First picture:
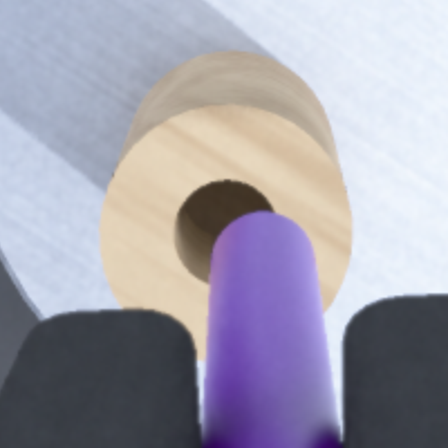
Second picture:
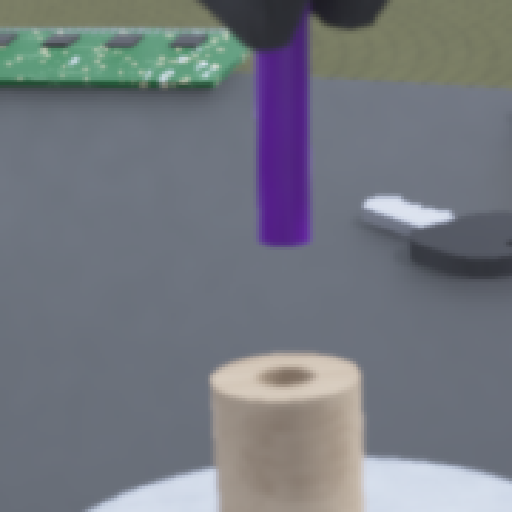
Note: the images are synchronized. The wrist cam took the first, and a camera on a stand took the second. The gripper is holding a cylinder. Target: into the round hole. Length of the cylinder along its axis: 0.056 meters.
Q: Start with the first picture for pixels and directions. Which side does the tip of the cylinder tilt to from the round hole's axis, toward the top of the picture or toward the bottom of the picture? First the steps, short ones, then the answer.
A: Tip at (263, 264)
20 mm back along its center line: (269, 394)
If it were straight, that would be at (266, 377)
The difference has a component of 16.4 px toward the bottom of the picture
At about 22.32 px/mm, that's 16.4 / 22.32 = 0.7 mm
Its tail end leans asin(0.7 / 20) = 2° that way, so its tip points toward the top of the picture
Answer: up
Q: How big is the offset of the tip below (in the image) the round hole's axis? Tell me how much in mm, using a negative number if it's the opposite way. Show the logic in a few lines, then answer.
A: Tip at (263, 264), round hole at (226, 233)
Gap along the axis ≈ 15.0 mm
Pushed straight in, it lands at (261, 205)
Its miss has a component of 27.5 px toward the top of the picture
Scale that way ≈ 15.58 px/mm
Offset = 27.5 / 15.58 = 1.8 mm
Answer: -1.8
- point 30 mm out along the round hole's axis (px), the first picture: (217, 382)
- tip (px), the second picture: (284, 239)
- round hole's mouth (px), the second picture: (285, 376)
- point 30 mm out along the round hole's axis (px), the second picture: (274, 113)
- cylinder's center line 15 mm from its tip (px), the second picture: (282, 107)
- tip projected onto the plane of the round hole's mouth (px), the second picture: (290, 368)
